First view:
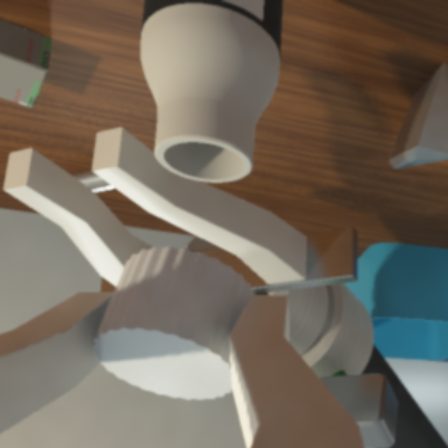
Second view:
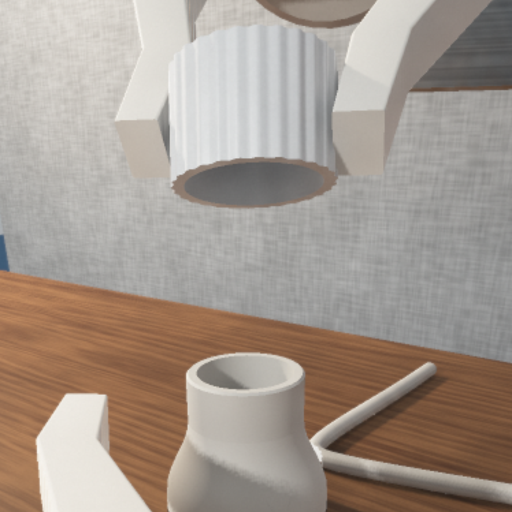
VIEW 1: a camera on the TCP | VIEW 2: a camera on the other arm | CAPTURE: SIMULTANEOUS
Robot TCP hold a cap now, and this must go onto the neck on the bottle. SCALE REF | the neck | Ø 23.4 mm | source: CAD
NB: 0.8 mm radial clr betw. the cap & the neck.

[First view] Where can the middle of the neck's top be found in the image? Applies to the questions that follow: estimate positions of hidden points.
(204,162)
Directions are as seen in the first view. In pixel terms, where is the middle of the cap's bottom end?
(191,290)
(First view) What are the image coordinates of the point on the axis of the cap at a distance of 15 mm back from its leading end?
(172,347)
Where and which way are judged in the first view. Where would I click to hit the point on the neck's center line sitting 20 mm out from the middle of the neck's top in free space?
(198,240)
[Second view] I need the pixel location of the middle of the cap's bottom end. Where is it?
(253,185)
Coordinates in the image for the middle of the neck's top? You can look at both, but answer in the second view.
(245,371)
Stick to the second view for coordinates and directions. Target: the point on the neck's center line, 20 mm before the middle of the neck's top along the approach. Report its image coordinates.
(244,268)
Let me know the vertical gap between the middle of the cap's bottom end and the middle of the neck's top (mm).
34 mm
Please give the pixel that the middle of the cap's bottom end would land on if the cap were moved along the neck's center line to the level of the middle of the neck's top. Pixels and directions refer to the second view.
(254,363)
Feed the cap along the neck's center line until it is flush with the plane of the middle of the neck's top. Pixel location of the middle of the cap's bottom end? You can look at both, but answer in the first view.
(201,152)
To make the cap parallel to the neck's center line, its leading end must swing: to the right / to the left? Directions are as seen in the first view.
left
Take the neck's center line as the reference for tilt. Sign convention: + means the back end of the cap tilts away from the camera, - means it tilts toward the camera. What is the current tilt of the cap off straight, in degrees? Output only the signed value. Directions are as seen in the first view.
-19
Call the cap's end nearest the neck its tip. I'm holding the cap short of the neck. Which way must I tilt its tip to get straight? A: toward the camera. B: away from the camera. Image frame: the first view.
A
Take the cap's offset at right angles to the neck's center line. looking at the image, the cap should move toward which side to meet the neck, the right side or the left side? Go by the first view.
the right side
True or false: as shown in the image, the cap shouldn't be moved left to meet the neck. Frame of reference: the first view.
True
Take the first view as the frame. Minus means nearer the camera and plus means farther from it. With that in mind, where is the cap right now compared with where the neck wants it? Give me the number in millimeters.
-5 mm
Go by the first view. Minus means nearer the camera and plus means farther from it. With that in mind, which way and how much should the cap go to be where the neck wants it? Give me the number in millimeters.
+5 mm
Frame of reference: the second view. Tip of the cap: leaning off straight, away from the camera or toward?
Toward
